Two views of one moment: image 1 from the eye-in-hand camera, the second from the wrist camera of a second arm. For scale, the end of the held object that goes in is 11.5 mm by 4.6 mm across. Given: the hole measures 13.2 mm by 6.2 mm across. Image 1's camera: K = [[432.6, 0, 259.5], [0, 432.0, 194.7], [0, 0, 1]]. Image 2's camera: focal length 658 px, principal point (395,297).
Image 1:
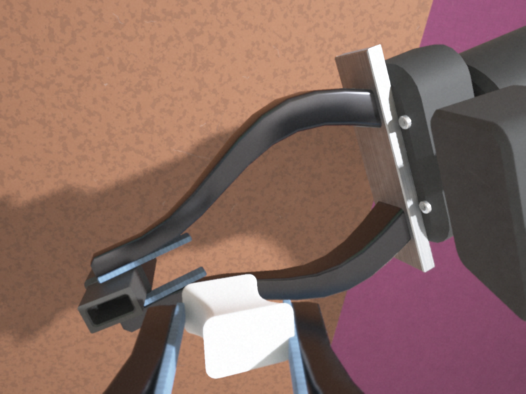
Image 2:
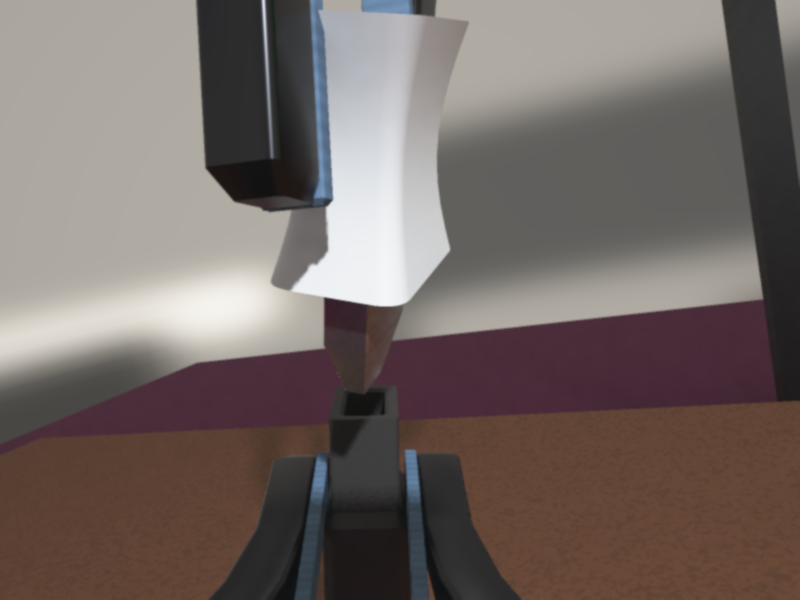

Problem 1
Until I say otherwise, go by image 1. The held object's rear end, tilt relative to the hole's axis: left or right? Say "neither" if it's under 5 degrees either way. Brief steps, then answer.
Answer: Tip at (208,287)
30 mm back along its center line: (242,329)
If it were straight, that would be at (214,351)
The difference has a component of 24.4 px right
At about 4.54 px/mm, that's 24.4 / 4.54 = 5.4 mm
Its rear end leans asin(5.4 / 30) = 10° that way, so its tip points left
=> Right
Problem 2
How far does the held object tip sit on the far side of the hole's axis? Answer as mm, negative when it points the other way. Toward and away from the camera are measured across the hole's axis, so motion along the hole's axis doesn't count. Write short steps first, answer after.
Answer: Image 1: tip at (208,287), hole at (110,310)
Image 2: tip at (363,380), hole at (365,401)
Let g be the gap along the axis, d the offset away from image 1's camera, and s the offset to the right in image 1
s ≈ 27.1 mm
In image 1 it looks -12.1 mm out along the axis: 0.51 g + 0.85 d - 0.16 s = -12.1
In image 2 it looks 2.1 mm out along the axis: 0.95 g + 0.15 d - 0.25 s = 2.1
Solving: g = 11.9 mm, d = -16.3 mm
=> -16.3
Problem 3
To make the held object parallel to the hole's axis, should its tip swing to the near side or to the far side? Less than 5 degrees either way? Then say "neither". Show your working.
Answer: Tip at (208,287)
30 mm back along its center line: (242,329)
If it were straight, that would be at (214,351)
The difference has a component of 21.1 px to the near side
At about 4.11 px/mm, that's 21.1 / 4.11 = 5.1 mm
Its rear end leans asin(5.1 / 30) = 10° that way, so its tip points to the far side
=> Near side
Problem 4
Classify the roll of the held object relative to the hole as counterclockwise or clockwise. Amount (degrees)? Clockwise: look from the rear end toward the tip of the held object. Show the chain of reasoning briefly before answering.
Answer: Across its tip, its midline runs from (199,289) to (217,286)
Matched to the hole, that would run from (200,292) to (216,283)
So it's rolled about 19° clockwise
=> 19 degrees clockwise
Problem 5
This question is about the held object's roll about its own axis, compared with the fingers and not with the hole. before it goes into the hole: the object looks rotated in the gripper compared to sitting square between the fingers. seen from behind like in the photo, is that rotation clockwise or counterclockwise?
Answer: counterclockwise
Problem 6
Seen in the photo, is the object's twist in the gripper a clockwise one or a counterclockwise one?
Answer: It's a counterclockwise twist.
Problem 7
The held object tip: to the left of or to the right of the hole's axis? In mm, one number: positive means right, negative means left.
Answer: 27.1
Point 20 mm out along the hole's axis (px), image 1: (97,349)
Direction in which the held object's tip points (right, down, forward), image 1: [-0.36, -0.11, 0.93]
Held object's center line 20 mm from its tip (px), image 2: (370,194)
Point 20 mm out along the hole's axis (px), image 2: (362,273)
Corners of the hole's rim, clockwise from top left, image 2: (347,389), (384,388), (385,414), (342,415)
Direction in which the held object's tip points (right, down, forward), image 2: [-0.05, 0.92, 0.38]
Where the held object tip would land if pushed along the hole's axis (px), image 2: (366,489)
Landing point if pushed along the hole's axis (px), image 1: (206,269)
